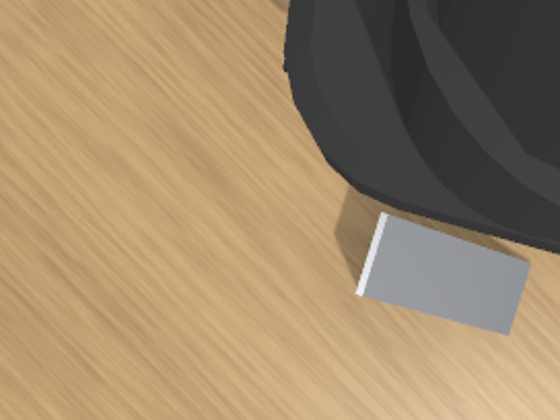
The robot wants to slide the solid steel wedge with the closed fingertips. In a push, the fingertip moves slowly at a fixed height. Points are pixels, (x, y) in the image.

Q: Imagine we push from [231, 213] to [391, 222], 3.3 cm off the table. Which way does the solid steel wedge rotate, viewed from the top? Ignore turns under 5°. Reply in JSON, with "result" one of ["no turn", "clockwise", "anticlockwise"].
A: {"result": "clockwise"}
